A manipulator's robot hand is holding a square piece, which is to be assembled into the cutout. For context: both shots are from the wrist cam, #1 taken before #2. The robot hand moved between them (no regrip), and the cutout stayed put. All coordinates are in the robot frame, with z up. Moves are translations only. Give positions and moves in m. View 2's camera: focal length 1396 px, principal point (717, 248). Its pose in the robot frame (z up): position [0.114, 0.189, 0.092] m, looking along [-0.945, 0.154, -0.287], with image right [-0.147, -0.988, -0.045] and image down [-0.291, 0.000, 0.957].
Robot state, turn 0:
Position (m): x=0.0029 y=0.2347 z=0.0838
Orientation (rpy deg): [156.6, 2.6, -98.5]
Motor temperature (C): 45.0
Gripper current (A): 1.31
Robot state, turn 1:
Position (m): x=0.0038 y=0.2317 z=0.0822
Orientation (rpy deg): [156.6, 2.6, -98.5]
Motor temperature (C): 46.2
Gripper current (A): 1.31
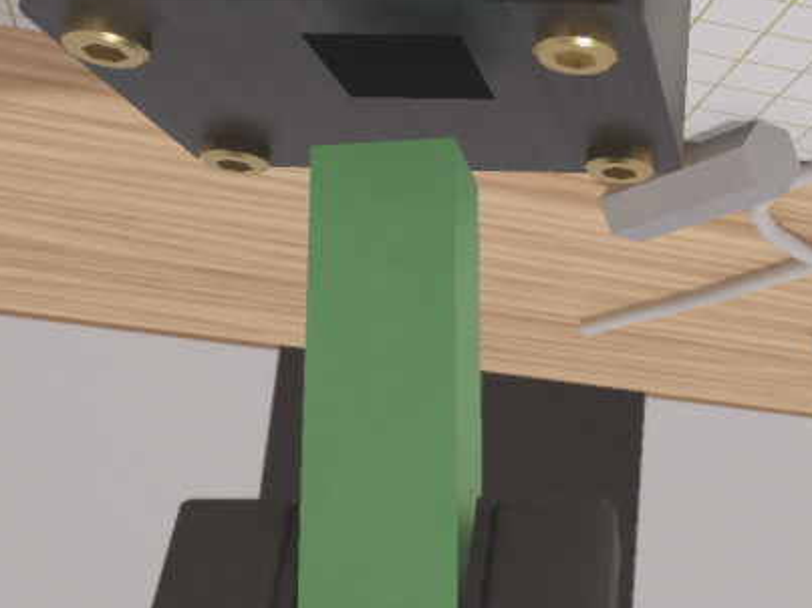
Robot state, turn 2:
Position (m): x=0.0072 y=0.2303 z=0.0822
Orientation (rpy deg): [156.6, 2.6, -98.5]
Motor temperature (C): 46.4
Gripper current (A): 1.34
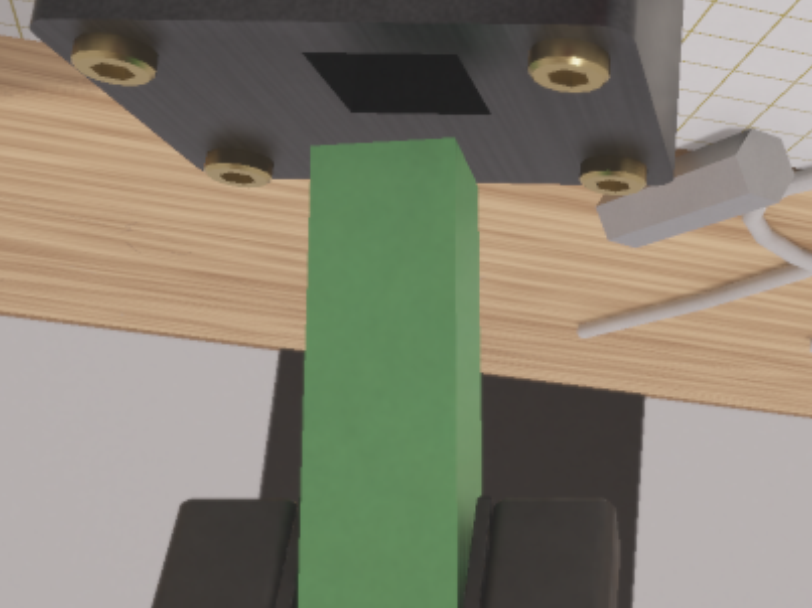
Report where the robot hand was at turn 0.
x=0.0029 y=0.2347 z=0.0838
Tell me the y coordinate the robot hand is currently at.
0.2303 m
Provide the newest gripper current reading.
1.34 A
